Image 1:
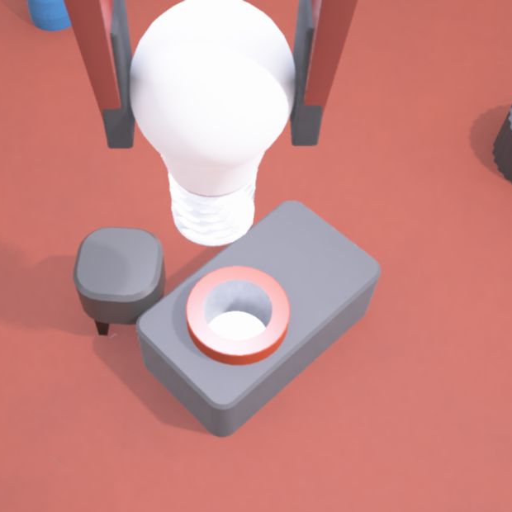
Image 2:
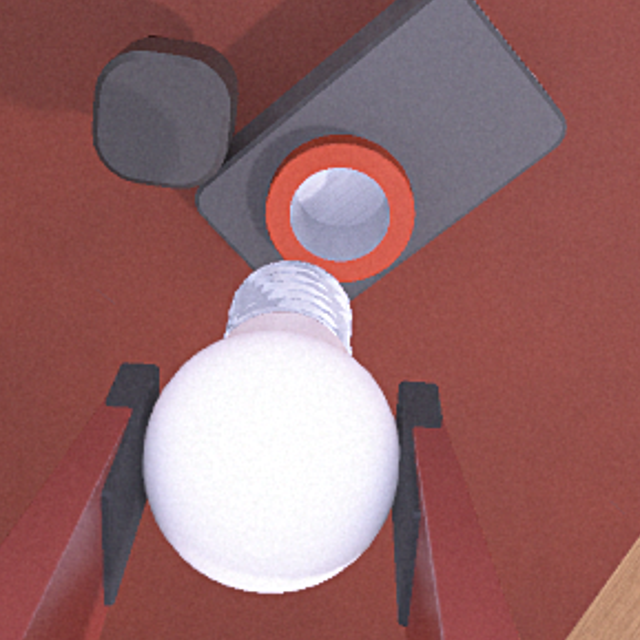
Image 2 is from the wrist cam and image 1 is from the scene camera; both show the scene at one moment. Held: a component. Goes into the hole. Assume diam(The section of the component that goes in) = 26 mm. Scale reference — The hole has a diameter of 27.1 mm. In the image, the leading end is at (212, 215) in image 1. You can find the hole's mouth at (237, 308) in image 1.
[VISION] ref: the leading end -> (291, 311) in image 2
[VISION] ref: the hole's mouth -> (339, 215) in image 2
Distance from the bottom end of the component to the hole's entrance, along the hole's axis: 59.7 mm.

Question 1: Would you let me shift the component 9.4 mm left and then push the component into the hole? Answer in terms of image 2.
Not yet. That move goes the wrong way. Move the component 9.4 mm right. Then push it straight in.
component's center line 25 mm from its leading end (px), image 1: (212, 162)
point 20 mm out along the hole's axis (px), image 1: (239, 281)
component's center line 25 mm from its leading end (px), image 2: (283, 370)
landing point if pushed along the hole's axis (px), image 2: (304, 213)
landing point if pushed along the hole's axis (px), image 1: (213, 308)

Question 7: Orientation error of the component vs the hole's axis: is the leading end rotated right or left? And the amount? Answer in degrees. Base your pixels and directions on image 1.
0 degrees
